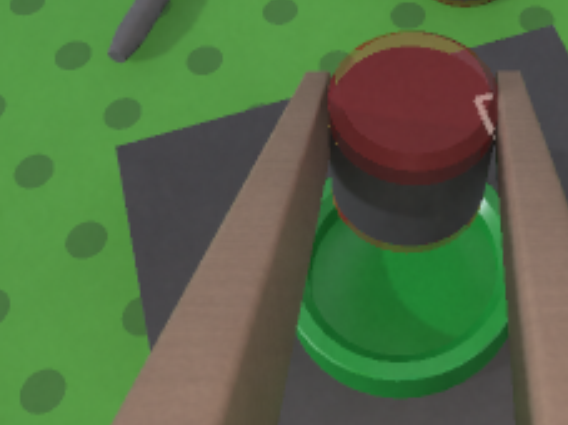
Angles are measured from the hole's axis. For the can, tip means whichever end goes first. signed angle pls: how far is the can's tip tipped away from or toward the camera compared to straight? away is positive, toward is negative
-2°
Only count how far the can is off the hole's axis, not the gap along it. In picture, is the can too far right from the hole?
Yes
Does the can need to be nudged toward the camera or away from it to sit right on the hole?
Toward it
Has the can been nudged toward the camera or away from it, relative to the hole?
Away from it
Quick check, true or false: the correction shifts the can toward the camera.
True
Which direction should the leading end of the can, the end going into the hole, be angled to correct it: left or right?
right
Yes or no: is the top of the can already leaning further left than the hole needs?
no
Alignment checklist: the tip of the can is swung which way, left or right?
left
